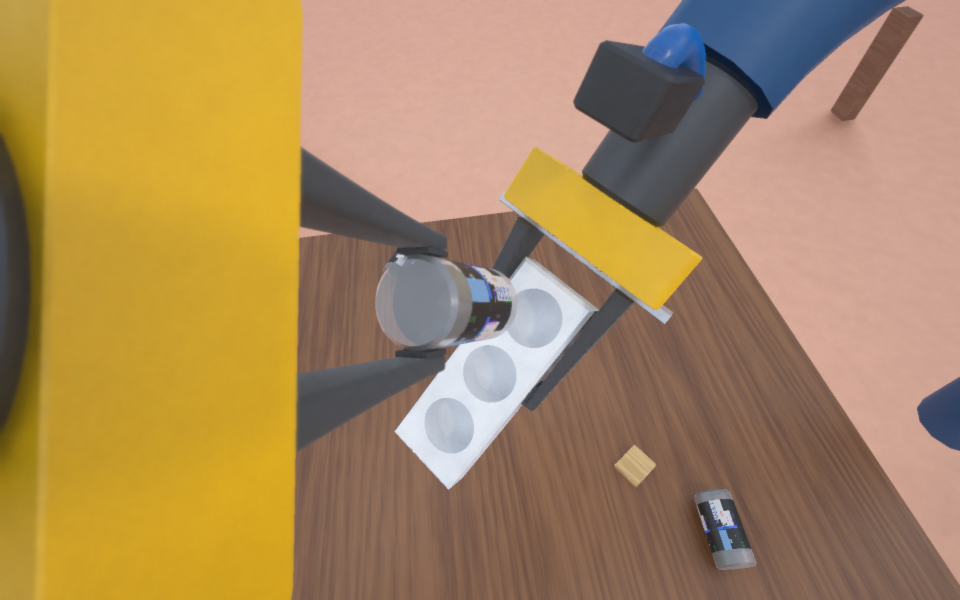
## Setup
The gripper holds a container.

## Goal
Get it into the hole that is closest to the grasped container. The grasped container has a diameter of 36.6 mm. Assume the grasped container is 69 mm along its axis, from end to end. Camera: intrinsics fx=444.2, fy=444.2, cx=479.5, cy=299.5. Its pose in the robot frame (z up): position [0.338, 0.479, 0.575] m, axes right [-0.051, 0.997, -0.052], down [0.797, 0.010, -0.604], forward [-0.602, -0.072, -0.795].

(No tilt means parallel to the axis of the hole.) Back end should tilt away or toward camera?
toward

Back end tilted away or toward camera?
away

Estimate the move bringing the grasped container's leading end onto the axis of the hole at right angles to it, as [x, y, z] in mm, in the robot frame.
[8.5, 8.4, -2.9]

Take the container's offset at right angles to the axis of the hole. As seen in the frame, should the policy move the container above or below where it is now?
Below

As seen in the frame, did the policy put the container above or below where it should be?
Above

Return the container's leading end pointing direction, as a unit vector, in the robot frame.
[-0.56, 0.34, -0.76]

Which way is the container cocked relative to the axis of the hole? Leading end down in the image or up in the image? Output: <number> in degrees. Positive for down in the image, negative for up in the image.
0

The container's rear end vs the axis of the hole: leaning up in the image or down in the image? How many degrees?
0°

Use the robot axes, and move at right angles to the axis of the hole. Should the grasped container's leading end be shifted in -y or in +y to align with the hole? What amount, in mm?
+y, 8.4 mm

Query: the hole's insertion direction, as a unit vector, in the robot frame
[-0.56, 0.31, -0.77]

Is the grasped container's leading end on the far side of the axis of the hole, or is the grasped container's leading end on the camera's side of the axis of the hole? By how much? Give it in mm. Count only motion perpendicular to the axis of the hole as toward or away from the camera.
far side, 8.4 mm

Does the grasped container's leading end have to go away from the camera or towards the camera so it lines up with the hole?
towards
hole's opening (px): x=532, y=318
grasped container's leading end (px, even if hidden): x=485, y=303
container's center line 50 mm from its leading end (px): x=437, y=302
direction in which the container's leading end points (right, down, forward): [0.40, 0.01, 0.91]
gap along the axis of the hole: 59.8 mm
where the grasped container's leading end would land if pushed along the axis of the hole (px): x=519, y=304
